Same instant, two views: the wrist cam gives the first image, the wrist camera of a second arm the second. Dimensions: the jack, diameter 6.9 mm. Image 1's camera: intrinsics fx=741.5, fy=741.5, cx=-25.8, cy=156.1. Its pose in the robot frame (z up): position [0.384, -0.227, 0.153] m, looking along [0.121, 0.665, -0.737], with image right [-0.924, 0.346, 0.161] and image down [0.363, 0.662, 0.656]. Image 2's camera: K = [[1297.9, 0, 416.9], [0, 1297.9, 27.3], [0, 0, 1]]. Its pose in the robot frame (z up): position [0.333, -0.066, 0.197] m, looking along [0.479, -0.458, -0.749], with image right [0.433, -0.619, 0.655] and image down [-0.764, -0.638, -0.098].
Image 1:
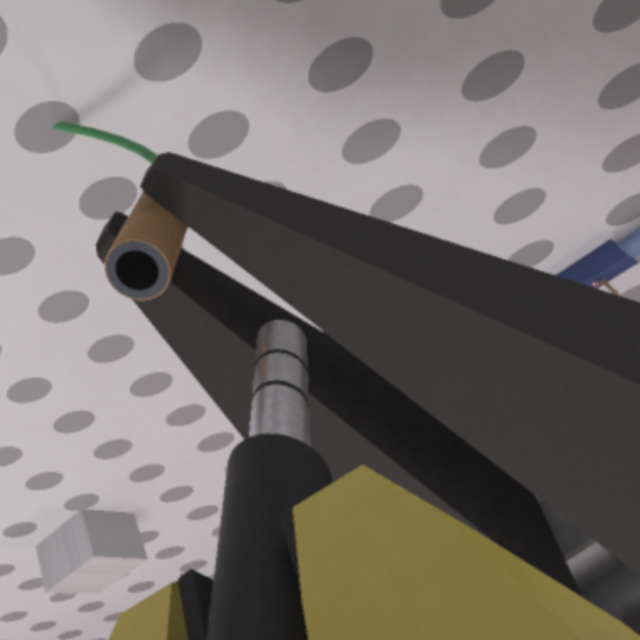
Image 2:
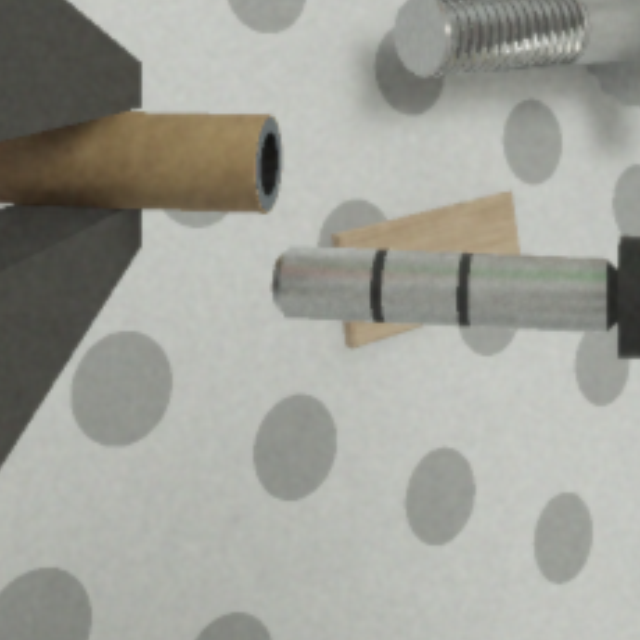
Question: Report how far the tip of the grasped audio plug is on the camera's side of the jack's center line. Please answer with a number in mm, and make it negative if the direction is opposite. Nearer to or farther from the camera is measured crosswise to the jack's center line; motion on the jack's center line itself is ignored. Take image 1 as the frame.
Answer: -1
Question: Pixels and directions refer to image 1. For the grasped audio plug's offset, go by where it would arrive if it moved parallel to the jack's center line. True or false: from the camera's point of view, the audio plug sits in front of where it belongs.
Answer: False
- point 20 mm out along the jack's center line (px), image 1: (109, 330)
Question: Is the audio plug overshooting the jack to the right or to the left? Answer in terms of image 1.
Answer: right
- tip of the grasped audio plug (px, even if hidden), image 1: (281, 337)
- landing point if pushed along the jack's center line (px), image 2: (205, 278)
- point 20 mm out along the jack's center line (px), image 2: (456, 169)
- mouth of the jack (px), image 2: (269, 164)
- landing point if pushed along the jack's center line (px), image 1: (282, 315)
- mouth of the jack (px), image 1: (136, 270)
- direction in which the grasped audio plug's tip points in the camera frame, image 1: [0.38, -0.27, 0.89]
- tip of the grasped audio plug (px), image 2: (278, 281)
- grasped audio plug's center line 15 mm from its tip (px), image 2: (444, 288)
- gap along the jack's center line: 7 mm
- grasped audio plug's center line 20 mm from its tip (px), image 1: (279, 420)
